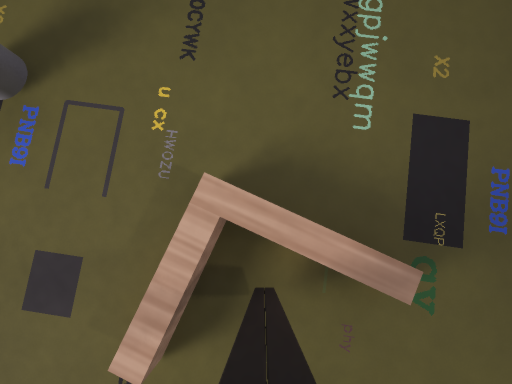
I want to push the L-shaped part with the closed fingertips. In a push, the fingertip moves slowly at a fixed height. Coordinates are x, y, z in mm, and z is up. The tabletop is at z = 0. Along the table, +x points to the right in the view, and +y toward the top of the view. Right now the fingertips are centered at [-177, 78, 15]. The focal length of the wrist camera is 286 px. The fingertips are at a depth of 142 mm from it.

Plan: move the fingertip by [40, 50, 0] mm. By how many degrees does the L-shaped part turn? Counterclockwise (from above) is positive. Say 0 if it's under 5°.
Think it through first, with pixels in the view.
The push goes from [264, 298] to [341, 197].
In the view, it goes mostly up.
The center of mass is at [246, 256].
The push's line passes right of the center of mass.
Pushing up, right of the center of mass, turns it counterclockwise.
Answer: 24
